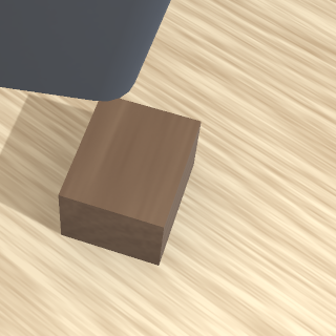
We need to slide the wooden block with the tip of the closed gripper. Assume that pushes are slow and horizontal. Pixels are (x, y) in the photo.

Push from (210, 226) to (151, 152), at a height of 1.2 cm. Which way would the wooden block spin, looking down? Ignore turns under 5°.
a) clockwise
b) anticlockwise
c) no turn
b

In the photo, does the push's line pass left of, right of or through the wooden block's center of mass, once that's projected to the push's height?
Right of it

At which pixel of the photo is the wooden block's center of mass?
(130, 178)
